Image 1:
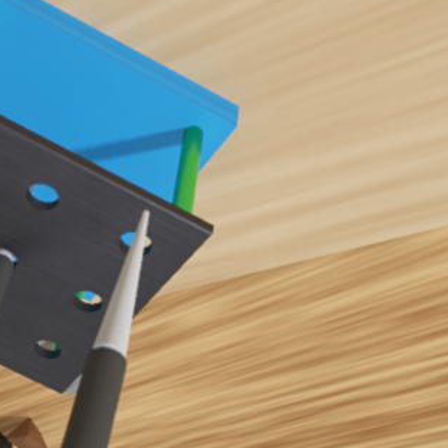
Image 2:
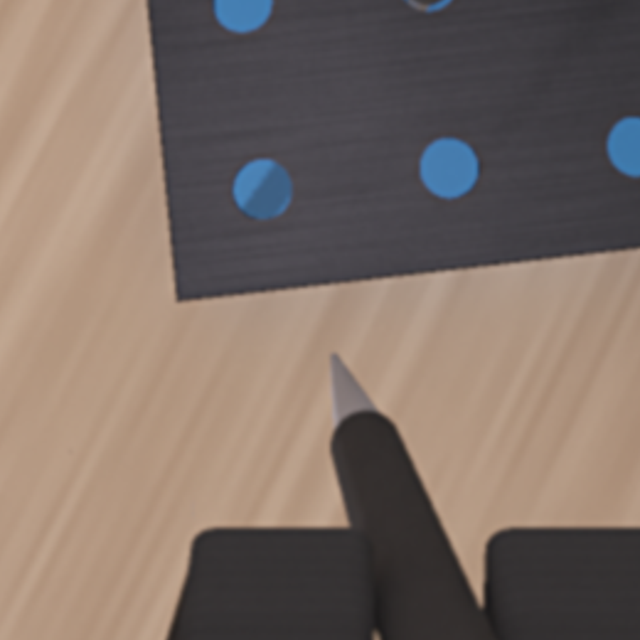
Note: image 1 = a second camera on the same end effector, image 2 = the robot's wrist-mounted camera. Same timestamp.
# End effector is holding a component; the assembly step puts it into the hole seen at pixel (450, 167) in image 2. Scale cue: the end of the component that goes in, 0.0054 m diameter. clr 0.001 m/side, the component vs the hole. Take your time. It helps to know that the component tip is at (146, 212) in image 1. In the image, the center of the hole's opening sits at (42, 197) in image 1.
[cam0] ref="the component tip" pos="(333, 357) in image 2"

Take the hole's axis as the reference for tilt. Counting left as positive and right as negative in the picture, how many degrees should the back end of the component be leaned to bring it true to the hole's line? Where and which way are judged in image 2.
4°
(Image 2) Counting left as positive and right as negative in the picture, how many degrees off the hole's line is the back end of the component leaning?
-4°
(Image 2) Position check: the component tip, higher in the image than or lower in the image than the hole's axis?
lower
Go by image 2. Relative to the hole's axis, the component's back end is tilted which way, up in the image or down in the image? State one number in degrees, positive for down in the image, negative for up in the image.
4
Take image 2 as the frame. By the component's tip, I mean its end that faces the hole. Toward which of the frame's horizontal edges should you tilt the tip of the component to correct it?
Toward the bottom edge
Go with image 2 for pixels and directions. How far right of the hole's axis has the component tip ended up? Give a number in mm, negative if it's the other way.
-14.5
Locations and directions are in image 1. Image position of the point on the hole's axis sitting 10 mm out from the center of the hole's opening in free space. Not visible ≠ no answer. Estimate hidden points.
(31, 226)
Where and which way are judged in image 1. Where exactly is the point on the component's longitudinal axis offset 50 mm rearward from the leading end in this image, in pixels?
(96, 401)
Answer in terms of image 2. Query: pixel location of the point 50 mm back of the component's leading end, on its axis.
(375, 472)
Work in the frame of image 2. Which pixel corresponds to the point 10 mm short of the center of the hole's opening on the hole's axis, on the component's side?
(456, 167)
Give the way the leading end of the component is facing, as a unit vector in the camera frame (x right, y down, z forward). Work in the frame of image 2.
[-0.07, 0.05, 1.00]
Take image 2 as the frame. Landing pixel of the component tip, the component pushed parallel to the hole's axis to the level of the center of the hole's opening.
(334, 344)
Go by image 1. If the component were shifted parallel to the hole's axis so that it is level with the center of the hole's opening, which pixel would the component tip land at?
(154, 172)
